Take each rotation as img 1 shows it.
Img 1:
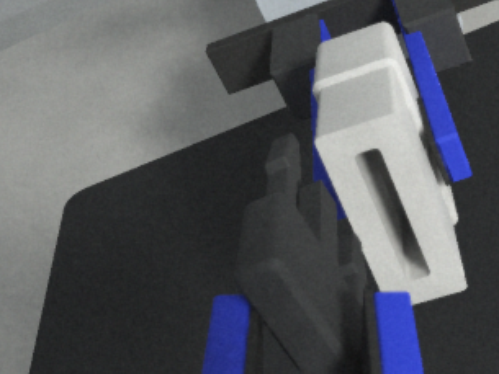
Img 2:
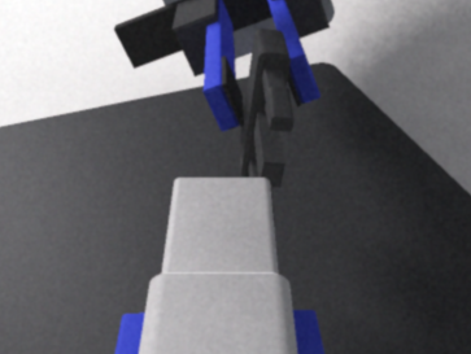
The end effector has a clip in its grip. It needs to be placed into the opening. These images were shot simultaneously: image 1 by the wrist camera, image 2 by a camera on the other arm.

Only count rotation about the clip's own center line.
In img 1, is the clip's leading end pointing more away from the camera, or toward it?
away
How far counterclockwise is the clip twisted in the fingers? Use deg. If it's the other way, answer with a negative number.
28
